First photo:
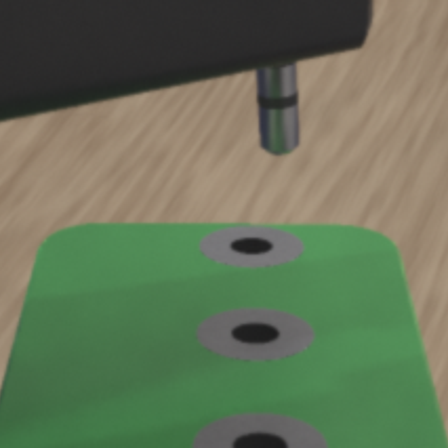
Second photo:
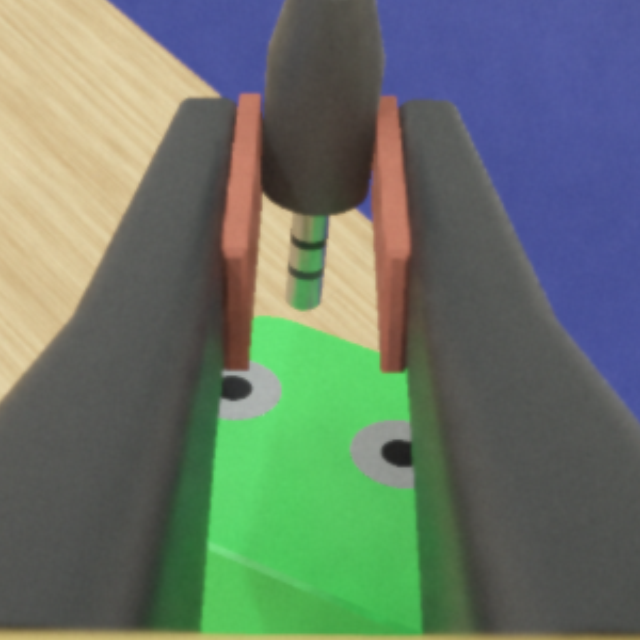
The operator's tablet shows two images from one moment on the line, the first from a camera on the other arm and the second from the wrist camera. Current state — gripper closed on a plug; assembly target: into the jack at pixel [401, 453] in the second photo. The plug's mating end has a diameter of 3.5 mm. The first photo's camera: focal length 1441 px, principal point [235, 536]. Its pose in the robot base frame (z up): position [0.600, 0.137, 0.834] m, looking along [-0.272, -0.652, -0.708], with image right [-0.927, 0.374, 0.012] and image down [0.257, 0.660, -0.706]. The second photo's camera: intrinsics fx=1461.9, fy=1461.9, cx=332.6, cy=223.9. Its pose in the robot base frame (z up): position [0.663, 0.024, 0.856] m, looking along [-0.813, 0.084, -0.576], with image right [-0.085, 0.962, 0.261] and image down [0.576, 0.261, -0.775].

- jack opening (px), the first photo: [255, 333]
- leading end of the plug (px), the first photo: [280, 149]
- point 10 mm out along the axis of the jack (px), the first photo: [257, 220]
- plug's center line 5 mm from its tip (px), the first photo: [277, 93]
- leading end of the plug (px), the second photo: [302, 303]
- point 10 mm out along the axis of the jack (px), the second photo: [414, 370]
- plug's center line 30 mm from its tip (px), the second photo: [329, 27]
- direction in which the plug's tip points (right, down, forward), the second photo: [-0.09, 0.80, 0.59]
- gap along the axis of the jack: 11 mm
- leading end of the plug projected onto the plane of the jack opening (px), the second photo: [293, 395]
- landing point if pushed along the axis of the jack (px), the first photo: [276, 271]
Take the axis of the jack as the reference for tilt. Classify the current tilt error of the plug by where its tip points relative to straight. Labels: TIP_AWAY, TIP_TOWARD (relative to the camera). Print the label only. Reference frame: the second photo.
TIP_AWAY
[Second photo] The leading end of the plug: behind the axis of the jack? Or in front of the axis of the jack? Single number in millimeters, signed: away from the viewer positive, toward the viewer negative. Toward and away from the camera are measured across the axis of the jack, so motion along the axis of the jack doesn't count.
+7
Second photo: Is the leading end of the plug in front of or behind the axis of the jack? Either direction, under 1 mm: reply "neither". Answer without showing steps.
behind
